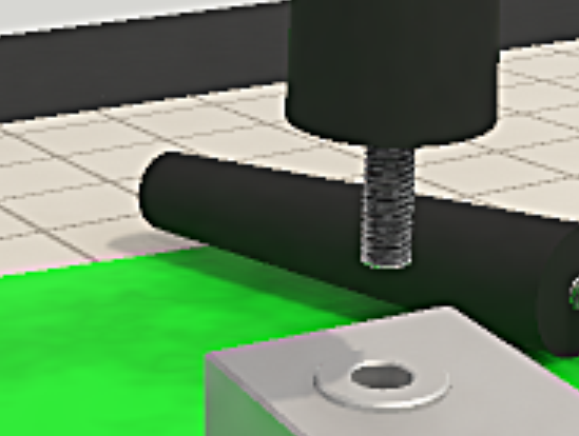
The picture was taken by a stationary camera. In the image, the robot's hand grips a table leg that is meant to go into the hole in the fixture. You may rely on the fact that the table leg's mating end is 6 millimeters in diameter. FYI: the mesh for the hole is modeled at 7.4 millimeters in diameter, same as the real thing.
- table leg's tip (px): [385, 260]
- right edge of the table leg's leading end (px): [411, 260]
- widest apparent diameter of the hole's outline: 62 px
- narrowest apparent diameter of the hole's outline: 26 px
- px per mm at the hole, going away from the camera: 3.5
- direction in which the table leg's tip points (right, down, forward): [-0.01, 0.93, 0.36]
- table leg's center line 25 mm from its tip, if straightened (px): [393, 48]

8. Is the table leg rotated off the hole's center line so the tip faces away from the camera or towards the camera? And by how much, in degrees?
0.0°
